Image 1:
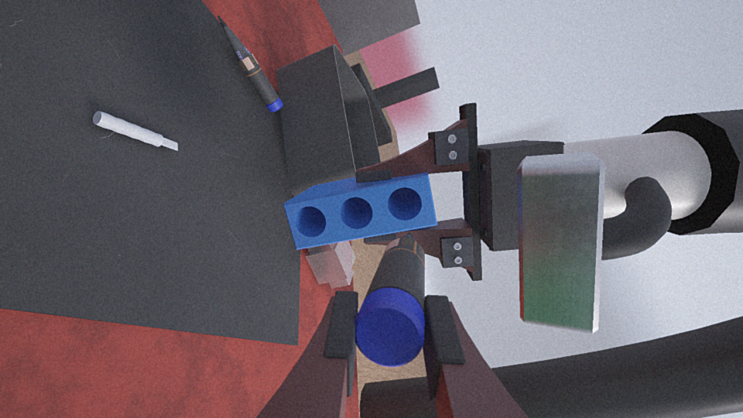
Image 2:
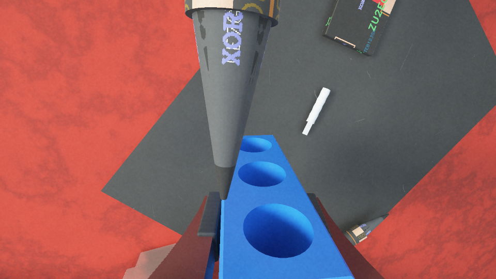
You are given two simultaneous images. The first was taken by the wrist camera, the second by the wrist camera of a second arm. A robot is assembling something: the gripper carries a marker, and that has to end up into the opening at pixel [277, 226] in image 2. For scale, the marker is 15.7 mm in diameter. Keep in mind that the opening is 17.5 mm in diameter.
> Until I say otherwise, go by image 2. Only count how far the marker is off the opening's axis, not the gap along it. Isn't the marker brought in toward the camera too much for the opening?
Yes
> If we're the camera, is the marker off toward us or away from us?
toward us
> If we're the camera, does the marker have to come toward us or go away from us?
away from us
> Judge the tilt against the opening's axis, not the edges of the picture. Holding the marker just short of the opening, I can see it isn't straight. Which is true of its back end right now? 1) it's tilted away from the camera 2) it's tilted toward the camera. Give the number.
1
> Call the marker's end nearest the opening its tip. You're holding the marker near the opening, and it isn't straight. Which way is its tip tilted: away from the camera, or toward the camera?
toward
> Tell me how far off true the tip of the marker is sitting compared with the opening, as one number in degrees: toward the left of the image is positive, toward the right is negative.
4°
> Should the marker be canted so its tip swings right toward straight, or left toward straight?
Right
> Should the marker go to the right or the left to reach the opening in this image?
The right
